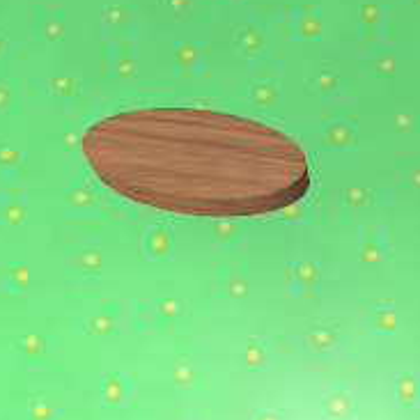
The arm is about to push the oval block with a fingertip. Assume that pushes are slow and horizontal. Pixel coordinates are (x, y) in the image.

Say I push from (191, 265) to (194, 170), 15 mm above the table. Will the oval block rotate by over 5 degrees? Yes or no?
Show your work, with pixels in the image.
In the image, it goes mostly up.
The center of mass is at (197, 162). Projected to the push's height, it's at (195, 156).
The push's line passes through the center of mass.
Pushing up, through the center of mass, slides it with almost no turn.
Answer: No
